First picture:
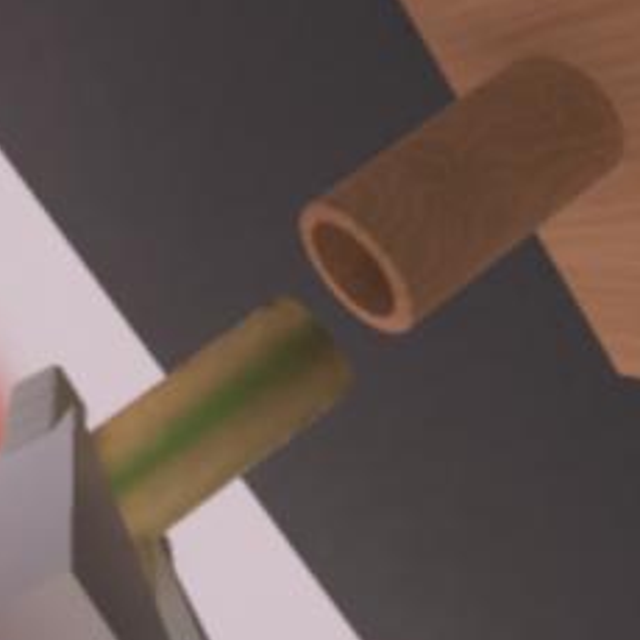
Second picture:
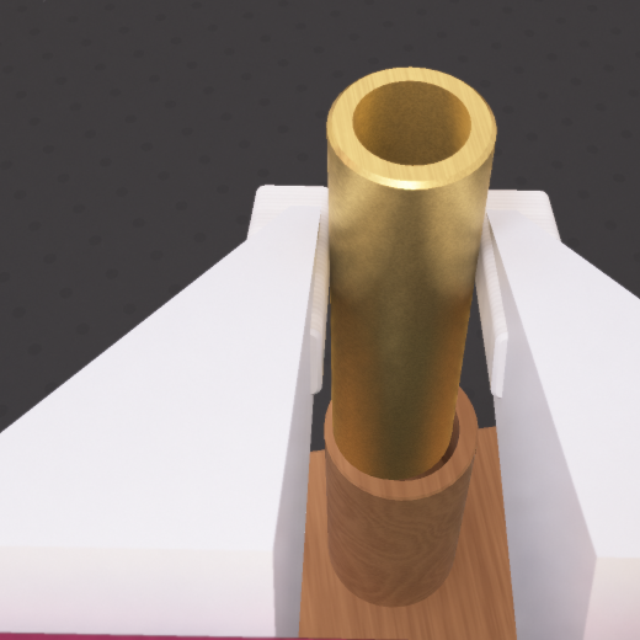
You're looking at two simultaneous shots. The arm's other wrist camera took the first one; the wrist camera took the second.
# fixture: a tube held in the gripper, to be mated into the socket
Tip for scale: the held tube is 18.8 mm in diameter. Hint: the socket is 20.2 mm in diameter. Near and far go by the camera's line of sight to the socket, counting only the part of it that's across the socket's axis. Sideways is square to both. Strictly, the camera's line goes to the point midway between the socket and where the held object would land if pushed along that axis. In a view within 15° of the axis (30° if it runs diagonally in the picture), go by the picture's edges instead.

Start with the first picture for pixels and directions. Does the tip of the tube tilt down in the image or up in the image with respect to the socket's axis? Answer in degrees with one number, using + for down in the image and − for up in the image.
1
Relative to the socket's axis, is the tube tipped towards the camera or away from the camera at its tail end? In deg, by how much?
1° away
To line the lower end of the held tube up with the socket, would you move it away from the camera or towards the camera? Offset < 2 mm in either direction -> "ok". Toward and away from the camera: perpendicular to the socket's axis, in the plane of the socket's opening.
Away
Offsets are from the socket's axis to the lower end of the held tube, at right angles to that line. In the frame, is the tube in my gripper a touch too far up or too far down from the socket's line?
down
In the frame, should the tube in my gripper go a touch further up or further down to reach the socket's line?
up
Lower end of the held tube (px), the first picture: (312, 344)
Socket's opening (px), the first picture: (352, 269)
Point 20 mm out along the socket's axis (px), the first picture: (263, 335)
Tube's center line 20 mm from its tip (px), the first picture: (214, 416)
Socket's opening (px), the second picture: (401, 426)
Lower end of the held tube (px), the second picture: (392, 424)
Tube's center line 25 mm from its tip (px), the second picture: (397, 336)
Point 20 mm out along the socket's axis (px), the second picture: (406, 366)
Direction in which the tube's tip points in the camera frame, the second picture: [-0.02, 0.65, 0.76]
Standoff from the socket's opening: 16.1 mm
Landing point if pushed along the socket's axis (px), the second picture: (389, 470)
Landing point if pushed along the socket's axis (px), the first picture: (386, 288)
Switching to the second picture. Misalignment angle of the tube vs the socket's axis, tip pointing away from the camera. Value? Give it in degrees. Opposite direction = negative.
-1
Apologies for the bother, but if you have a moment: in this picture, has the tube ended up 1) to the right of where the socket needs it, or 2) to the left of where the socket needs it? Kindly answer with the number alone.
2
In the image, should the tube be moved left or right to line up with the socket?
Right
